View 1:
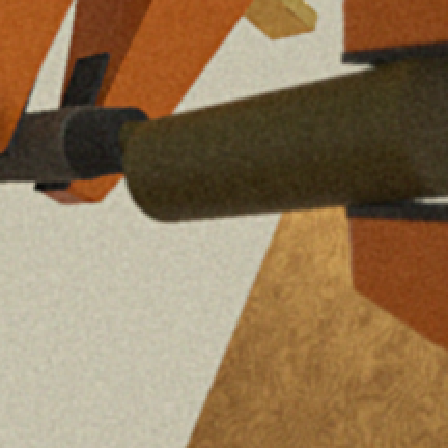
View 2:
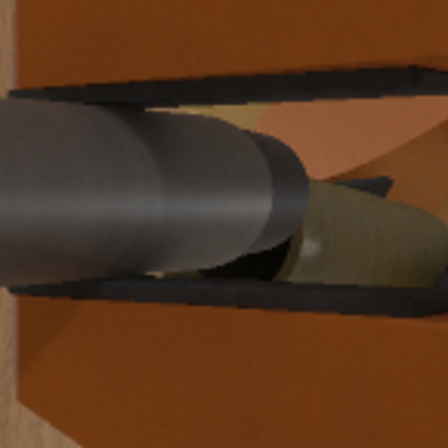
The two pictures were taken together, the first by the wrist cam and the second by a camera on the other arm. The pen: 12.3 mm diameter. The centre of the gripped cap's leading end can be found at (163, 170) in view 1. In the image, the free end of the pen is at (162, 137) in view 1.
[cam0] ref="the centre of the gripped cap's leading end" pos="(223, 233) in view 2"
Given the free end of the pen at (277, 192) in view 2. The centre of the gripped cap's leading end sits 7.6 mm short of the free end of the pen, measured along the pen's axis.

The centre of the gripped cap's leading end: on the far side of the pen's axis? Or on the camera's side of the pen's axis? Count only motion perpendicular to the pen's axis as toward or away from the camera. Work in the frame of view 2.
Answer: Far side

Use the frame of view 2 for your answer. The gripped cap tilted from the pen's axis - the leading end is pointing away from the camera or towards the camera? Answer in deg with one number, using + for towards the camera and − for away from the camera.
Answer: -2

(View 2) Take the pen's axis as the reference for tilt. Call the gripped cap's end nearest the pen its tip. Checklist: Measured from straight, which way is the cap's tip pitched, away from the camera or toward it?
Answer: The tip is pitched 2° away from the camera.

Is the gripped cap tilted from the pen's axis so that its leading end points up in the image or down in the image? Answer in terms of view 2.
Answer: Up
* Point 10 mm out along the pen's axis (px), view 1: (209, 133)
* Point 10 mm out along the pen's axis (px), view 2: (315, 192)
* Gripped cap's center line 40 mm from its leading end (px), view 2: (369, 261)
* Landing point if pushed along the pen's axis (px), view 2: (191, 235)
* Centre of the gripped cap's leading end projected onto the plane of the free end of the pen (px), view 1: (129, 171)

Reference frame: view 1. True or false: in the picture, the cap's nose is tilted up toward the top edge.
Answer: False

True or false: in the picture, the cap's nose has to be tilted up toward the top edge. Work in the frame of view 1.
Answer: True

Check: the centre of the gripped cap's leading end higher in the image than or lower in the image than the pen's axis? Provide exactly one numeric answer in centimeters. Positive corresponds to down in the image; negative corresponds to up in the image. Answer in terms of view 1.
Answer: 0.52

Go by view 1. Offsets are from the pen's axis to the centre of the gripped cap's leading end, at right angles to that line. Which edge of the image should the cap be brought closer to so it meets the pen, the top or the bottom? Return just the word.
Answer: top
